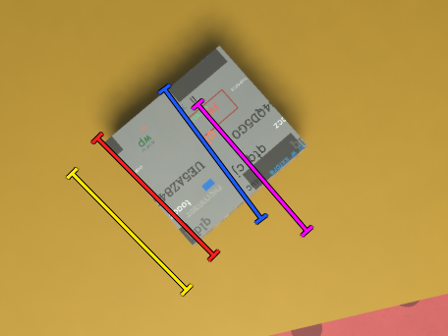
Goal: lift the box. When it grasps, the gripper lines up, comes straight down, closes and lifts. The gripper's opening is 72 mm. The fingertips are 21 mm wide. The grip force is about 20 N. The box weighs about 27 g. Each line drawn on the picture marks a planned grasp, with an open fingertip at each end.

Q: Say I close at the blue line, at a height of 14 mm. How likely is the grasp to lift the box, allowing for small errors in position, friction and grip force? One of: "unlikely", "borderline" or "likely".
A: likely
